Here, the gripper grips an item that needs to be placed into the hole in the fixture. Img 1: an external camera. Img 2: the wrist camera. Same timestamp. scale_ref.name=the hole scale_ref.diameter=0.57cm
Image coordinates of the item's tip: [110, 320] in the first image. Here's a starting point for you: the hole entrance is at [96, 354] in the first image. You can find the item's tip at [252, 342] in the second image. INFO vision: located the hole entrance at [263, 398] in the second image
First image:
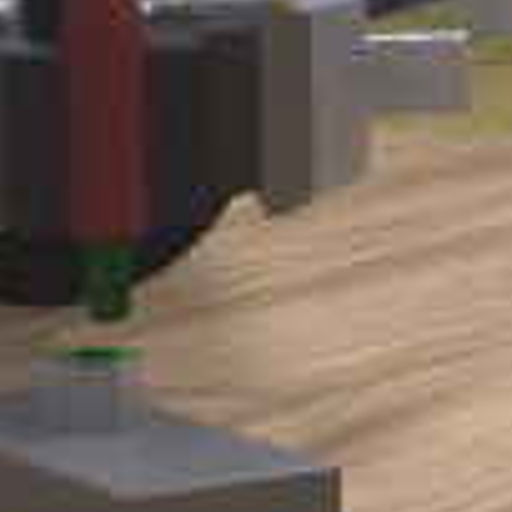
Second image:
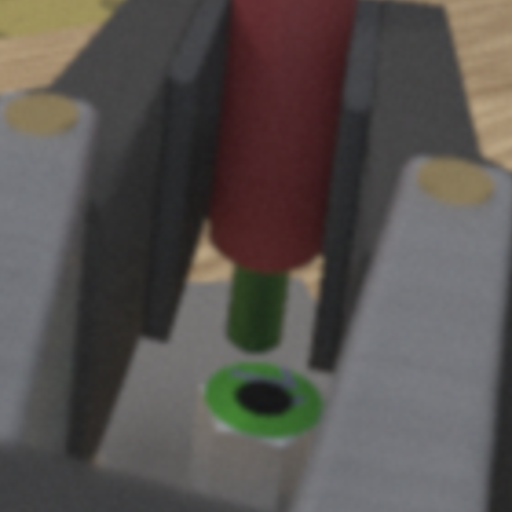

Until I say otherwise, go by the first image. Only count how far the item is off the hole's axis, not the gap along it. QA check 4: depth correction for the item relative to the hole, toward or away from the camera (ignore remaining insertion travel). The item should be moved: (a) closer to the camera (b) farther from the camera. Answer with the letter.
b
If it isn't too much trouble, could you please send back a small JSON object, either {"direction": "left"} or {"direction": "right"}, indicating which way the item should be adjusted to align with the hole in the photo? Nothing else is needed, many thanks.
{"direction": "left"}
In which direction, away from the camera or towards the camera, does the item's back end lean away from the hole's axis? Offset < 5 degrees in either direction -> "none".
none
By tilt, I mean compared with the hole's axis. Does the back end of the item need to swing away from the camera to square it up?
No
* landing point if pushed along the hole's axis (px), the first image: [111, 356]
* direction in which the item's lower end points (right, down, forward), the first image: [0.05, 0.98, 0.17]
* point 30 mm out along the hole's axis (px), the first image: [91, 124]
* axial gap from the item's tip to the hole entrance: 4.7 mm
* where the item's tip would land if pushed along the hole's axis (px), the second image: [247, 386]
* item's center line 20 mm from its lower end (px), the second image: [276, 150]
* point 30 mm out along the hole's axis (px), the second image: [302, 98]
